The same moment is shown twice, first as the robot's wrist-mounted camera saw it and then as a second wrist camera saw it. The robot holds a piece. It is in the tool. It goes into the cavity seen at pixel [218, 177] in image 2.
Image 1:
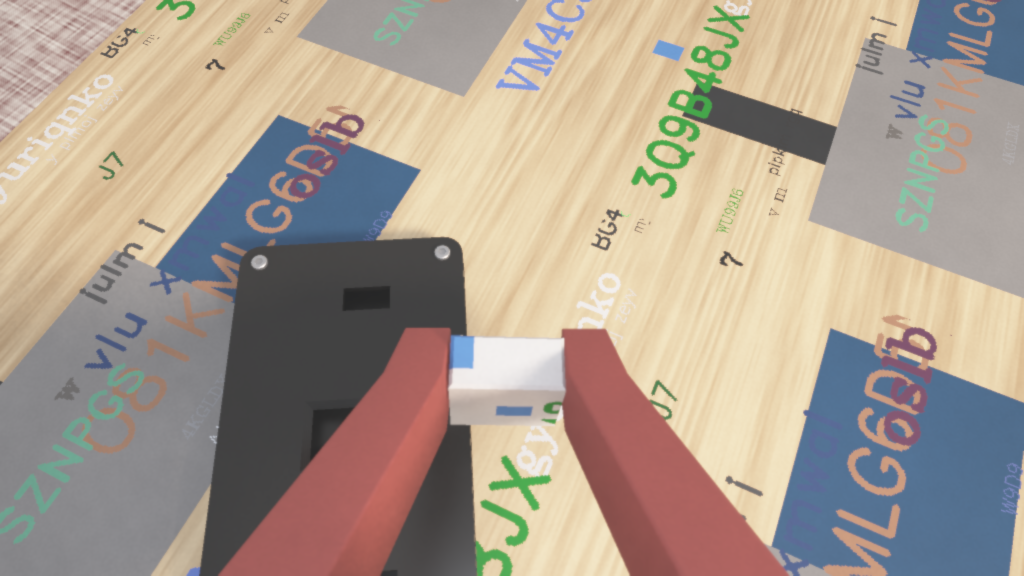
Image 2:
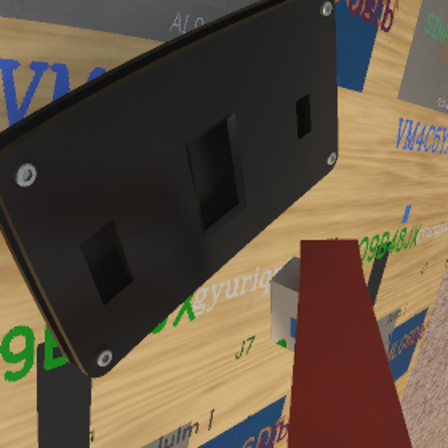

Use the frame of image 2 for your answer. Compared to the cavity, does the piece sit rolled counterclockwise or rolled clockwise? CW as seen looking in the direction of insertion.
clockwise
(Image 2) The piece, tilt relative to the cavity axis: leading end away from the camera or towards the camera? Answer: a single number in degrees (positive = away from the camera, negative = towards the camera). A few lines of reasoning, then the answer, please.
If it were straight, the piece would be seen about 62° from end-on
It's seen about 66° from end-on
Its back end leans 66 - 62 = 4° away from the camera, so its leading end points towards the camera
So: -4
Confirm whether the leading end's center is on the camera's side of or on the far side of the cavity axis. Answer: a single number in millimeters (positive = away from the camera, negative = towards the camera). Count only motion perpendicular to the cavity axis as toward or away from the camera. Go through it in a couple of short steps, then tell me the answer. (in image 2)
Image 2: leading end at (281, 299), cavity at (218, 177)
Image 1: leading end at (502, 402), cavity at (362, 432)
Let g be the gap along the axis, d the offset away from image 2's camera, and s the offset downward in image 2
s ≈ 22.3 mm
In image 2 it looks 26.2 mm out along the axis: 0.79 g + 0.61 d - 0.06 s = 26.2
In image 1 it looks 28.7 mm across the axis (right is positive): 0.99 d + 0.17 s = 28.7
Solving: g = 15.4 mm, d = 25.2 mm
So: 25.2
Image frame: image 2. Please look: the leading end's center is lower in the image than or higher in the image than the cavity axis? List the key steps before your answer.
Leading end at (281, 299), cavity at (218, 177)
Gap along the axis ≈ 15.3 mm
Pushed straight in, it lands at (237, 278)
Its miss has a component of 85.9 px down in the image
Scale that way ≈ 3.85 px/mm
Offset = 85.9 / 3.85 = 22.3 mm
So: lower
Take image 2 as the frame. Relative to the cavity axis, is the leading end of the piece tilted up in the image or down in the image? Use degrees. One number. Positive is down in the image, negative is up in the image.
0
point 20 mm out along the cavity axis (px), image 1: (345, 405)
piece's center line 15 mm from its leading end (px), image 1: (506, 374)
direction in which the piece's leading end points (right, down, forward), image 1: [-0.06, 0.51, 0.86]
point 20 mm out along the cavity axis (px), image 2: (285, 201)
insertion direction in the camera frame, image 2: [-0.83, -0.36, 0.42]
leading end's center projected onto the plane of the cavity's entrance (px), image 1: (503, 422)
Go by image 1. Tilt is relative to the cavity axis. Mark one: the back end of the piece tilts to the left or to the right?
right
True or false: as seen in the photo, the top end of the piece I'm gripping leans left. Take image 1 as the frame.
False
